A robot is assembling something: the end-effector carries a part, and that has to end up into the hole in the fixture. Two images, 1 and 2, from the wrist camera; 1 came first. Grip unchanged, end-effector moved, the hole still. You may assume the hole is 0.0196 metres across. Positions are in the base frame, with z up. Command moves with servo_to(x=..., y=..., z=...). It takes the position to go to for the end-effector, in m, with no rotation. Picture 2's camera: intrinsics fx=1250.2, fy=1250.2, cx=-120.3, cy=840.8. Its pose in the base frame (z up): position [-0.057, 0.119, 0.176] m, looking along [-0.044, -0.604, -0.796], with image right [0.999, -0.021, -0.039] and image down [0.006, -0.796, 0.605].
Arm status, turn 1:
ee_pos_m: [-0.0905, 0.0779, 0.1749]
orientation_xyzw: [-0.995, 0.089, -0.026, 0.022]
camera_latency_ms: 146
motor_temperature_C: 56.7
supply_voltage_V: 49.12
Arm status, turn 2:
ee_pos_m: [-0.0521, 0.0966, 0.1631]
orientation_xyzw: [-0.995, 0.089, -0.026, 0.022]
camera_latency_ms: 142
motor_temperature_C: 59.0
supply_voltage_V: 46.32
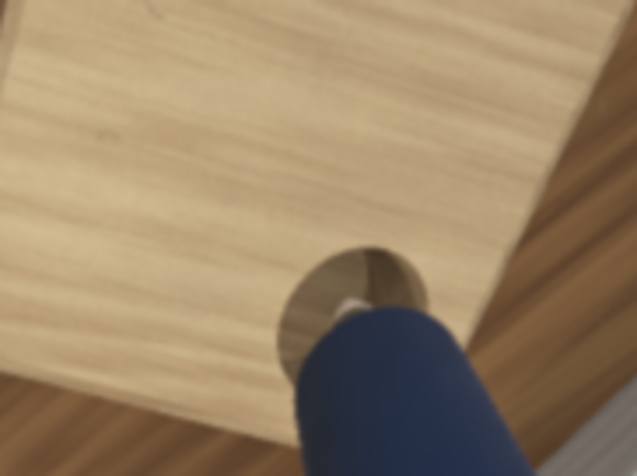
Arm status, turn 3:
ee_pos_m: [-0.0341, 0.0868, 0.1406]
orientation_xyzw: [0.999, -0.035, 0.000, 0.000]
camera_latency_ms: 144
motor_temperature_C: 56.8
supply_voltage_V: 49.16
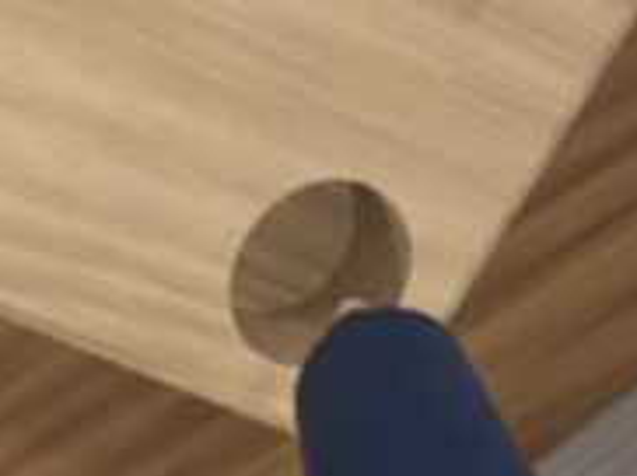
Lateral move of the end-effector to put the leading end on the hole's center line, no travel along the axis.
servo_to(x=-0.0341, y=0.0867, z=0.1406)

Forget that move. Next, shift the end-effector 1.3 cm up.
servo_to(x=-0.0341, y=0.0868, z=0.1536)

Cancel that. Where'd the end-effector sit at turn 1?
[-0.0905, 0.0779, 0.1749]
